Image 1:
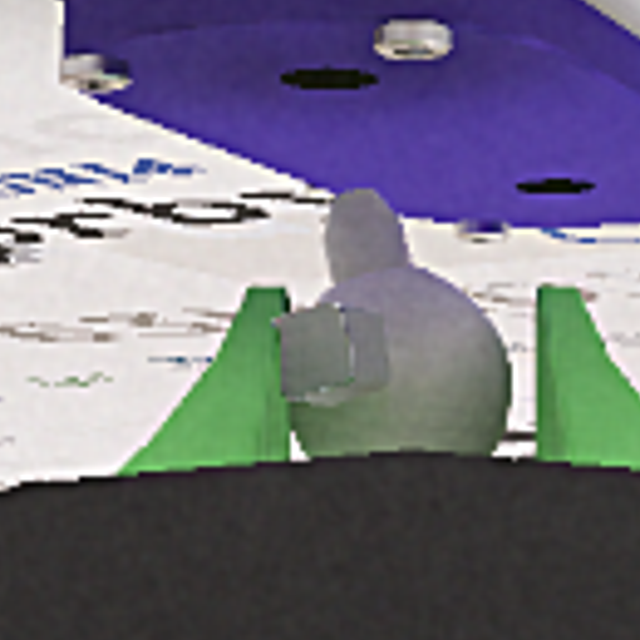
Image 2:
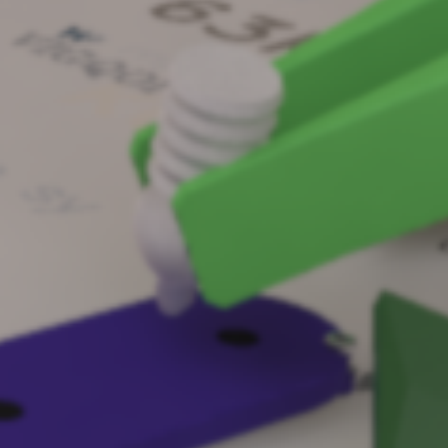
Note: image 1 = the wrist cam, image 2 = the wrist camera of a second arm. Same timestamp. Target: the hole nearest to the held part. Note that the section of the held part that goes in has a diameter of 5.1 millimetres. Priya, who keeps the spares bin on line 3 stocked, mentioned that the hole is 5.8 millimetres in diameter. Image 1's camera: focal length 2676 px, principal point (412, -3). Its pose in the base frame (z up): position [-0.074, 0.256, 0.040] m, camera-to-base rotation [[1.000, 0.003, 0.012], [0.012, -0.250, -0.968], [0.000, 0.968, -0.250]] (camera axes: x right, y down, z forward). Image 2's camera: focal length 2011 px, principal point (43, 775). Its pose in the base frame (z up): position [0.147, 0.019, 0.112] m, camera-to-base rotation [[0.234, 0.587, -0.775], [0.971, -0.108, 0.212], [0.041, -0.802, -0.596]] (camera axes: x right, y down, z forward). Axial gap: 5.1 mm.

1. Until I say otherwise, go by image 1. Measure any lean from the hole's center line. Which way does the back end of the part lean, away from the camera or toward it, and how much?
Toward the camera, 4 degrees.
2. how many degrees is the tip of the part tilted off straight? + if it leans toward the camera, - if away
-4°
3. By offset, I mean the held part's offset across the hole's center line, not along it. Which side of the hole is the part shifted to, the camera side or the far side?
The far side, 10 mm.
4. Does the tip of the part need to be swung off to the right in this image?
Yes.
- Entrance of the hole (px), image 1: (328, 79)
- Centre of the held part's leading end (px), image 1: (353, 195)
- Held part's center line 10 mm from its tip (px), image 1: (390, 353)
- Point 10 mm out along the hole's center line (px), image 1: (327, 249)
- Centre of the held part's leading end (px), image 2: (170, 308)
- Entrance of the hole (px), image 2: (238, 337)
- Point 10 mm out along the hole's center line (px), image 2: (246, 262)
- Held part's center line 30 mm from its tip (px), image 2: (224, 89)
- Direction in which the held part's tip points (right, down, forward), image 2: [-0.15, 0.65, 0.74]
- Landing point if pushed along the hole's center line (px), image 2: (167, 346)
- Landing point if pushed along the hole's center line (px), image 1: (353, 114)
